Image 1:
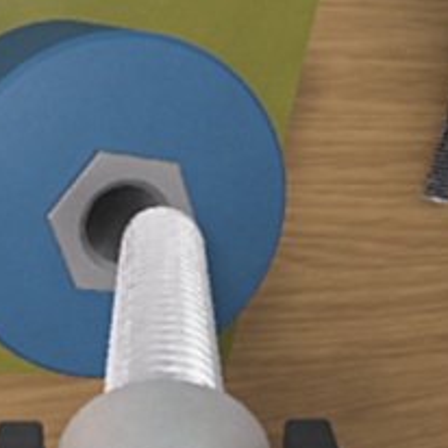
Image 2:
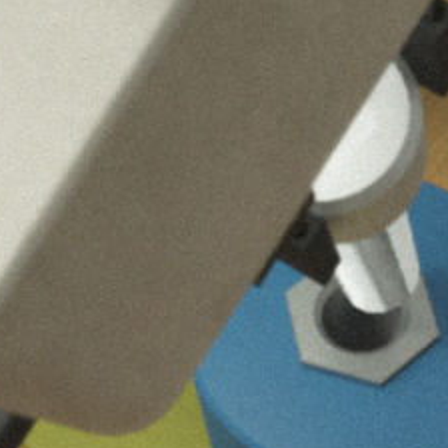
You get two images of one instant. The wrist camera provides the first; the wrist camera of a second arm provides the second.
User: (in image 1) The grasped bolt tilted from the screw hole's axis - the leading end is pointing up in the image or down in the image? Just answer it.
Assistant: Up
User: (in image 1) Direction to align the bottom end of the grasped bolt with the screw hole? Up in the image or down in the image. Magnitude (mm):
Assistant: 1.3 mm up
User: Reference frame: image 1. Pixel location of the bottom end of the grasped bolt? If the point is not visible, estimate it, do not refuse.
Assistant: (162, 244)
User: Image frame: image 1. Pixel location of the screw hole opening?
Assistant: (127, 227)
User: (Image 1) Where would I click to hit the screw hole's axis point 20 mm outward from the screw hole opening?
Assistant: (152, 251)
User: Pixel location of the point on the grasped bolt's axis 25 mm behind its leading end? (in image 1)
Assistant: (162, 290)
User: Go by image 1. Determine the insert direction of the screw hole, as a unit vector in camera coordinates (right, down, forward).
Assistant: [-0.34, -0.34, 0.88]
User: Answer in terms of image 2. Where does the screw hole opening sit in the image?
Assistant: (362, 312)
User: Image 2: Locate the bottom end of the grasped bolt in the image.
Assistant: (379, 274)
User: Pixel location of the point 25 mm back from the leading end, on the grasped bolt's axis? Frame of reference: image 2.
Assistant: (369, 247)
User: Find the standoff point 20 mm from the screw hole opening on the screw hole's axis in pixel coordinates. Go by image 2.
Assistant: (364, 269)
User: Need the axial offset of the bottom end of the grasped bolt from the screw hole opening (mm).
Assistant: 12.2
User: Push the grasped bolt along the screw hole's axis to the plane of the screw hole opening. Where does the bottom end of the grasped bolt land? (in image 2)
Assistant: (377, 300)
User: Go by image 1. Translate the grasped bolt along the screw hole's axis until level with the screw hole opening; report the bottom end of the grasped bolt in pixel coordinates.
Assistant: (146, 229)
